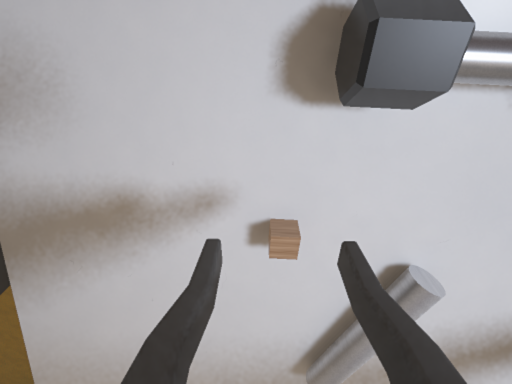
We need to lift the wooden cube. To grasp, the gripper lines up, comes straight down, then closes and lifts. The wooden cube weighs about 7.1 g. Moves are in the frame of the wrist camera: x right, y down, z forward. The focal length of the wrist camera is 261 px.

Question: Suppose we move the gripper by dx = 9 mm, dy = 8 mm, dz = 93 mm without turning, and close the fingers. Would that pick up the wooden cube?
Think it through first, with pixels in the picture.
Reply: Open fingertips: (247, 235) and (314, 236)
Their height above the table: 9 mm
Way in: clear.
The fingers overlap it by 14 mm from their tips.
Width at the pads: 22 mm
Once gripped, the pads press on it head-on.
Weight: about 7.1 g
Center of mass: (283, 238), 1 mm horizontally from the middle of where it's gripped
The pads can hold that.
Answer: Yes
